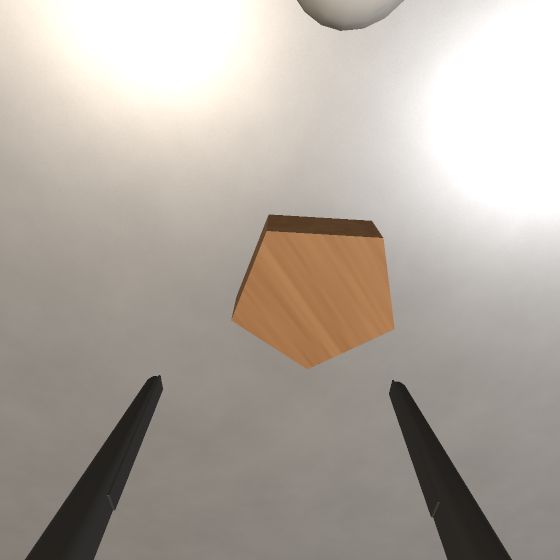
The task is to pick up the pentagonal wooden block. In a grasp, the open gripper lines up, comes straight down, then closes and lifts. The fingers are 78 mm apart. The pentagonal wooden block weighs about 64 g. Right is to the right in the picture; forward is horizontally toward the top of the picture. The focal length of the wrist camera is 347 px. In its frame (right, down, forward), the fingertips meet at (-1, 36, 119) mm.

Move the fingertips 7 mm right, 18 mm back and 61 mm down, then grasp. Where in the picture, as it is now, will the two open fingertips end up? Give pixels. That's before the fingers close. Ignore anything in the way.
(217, 320) and (367, 324)

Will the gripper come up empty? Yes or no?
Yes

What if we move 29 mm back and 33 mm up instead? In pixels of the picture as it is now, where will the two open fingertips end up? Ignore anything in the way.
(144, 534) and (404, 539)

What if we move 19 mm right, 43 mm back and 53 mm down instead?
(240, 366) and (385, 369)

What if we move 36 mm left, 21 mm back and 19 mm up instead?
(44, 472) and (286, 477)

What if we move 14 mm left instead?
(120, 381) and (348, 386)

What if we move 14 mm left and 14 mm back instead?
(129, 409) and (345, 414)

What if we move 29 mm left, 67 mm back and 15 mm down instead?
(134, 461) and (298, 464)

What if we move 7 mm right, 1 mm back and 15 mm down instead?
(193, 353) and (397, 358)
